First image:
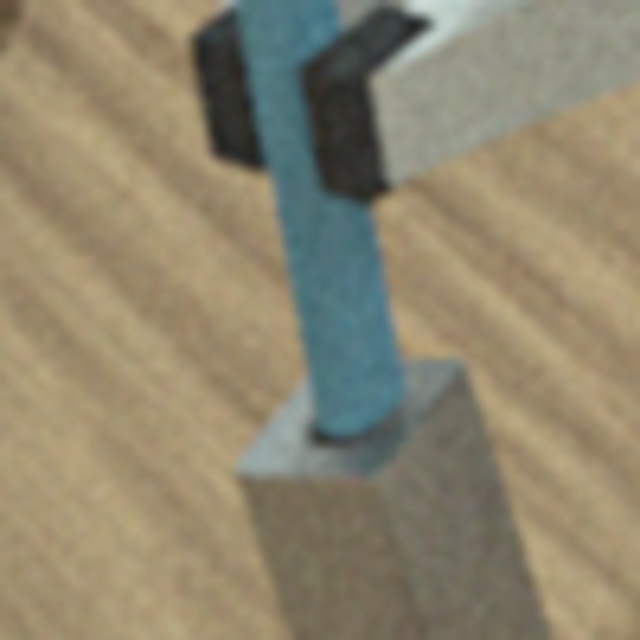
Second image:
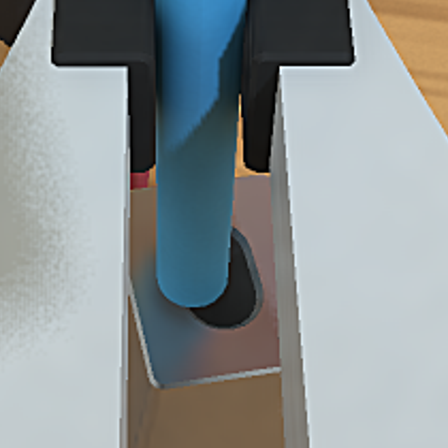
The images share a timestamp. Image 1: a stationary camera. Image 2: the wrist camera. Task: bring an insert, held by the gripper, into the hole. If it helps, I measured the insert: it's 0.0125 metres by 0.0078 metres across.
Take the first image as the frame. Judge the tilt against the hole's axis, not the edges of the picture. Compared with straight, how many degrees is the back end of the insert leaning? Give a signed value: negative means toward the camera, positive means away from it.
-4°
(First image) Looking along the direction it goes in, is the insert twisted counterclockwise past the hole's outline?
No.
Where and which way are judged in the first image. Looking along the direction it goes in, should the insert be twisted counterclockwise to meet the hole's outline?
Yes.
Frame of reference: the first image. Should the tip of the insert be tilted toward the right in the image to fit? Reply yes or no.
yes
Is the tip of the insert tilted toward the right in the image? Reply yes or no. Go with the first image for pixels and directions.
no
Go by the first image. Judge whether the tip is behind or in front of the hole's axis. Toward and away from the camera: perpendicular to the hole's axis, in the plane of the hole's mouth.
In front
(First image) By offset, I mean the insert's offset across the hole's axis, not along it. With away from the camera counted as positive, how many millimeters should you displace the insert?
3 mm
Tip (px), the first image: [360, 405]
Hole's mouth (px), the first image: [349, 413]
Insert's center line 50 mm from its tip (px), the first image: [293, 39]
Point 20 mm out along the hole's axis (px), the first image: [303, 270]
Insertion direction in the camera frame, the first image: [0.29, 0.84, 0.45]
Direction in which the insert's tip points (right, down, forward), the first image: [0.17, 0.84, 0.51]
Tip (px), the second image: [192, 256]
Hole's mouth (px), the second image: [216, 272]
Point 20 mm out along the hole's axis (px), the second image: [246, 170]
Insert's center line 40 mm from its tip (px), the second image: [198, 33]
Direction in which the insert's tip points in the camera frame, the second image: [0.00, 0.66, 0.75]
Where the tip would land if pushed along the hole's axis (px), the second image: [189, 266]
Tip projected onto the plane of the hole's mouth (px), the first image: [365, 420]
